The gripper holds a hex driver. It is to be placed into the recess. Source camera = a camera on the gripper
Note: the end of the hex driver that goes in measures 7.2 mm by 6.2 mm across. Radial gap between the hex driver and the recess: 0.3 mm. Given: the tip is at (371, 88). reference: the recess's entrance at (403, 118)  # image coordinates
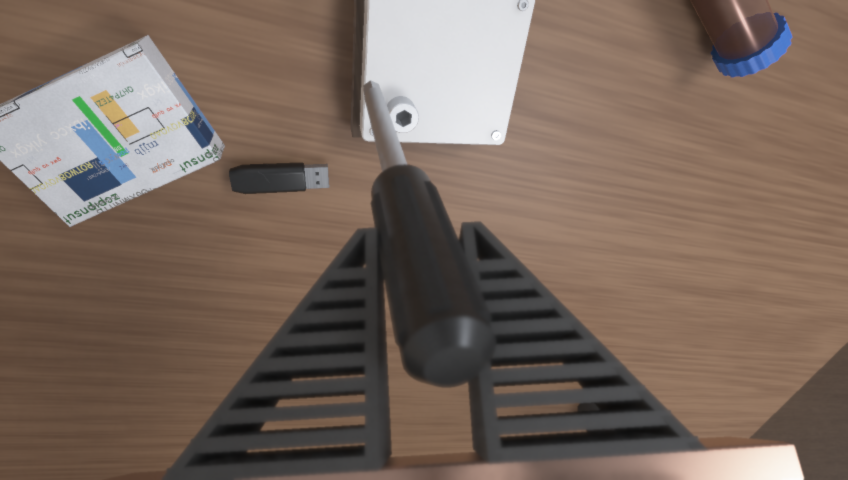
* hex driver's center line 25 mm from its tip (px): (377, 110)
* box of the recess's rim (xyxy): [395, 110, 411, 126]
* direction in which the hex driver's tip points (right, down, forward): [-0.17, -0.56, 0.81]
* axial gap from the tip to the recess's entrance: 9 mm
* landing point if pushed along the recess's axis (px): (369, 82)
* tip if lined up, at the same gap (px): (407, 126)
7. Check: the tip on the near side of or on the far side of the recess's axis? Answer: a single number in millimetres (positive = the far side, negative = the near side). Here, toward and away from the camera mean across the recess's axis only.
-20
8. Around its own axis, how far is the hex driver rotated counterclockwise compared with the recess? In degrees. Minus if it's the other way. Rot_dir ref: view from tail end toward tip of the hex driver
9.2
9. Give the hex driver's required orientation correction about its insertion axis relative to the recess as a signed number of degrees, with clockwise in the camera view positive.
9.2°
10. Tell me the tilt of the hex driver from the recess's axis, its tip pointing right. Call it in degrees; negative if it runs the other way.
0.9
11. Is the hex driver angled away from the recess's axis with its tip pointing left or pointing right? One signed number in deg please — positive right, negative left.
0.9
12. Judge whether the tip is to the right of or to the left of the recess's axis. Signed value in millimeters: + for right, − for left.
-8
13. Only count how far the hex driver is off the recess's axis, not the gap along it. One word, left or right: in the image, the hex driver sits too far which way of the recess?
left
